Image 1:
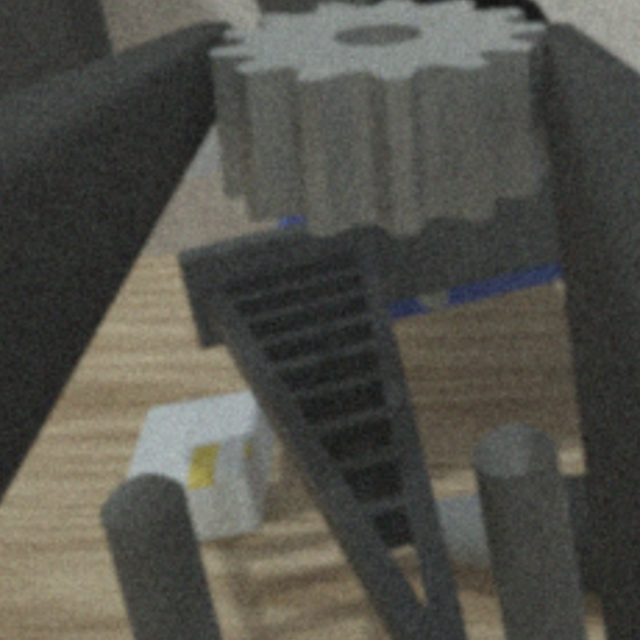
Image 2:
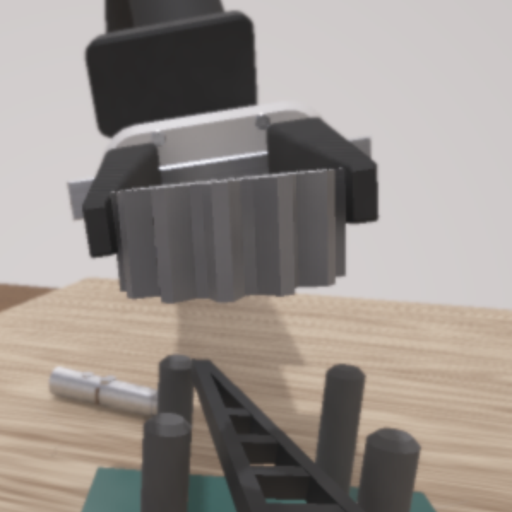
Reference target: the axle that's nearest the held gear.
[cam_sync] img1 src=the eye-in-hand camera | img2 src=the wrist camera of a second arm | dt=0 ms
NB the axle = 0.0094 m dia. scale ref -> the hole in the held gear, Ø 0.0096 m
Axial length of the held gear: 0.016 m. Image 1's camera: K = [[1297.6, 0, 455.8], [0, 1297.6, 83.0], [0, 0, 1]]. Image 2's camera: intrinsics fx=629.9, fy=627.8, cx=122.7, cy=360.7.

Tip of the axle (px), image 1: (511, 438)
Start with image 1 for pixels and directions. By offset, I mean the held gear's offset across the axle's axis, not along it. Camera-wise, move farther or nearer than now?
Nearer
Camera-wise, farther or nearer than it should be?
Farther
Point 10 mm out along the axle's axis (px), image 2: (170, 368)
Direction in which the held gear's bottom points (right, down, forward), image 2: [0.10, 0.96, 0.27]
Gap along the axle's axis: 28.4 mm
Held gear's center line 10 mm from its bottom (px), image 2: (226, 217)
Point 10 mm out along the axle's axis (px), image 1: (497, 355)
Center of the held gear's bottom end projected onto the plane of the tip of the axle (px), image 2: (217, 443)
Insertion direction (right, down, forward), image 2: [-0.02, 0.96, 0.29]
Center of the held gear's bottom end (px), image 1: (386, 173)
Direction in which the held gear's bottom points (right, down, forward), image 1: [0.04, 0.96, 0.28]
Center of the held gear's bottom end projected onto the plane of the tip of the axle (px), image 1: (430, 404)
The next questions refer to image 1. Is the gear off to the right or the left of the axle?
It's off to the left.
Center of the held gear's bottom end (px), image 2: (229, 280)
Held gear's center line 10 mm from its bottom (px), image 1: (381, 85)
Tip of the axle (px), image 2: (167, 418)
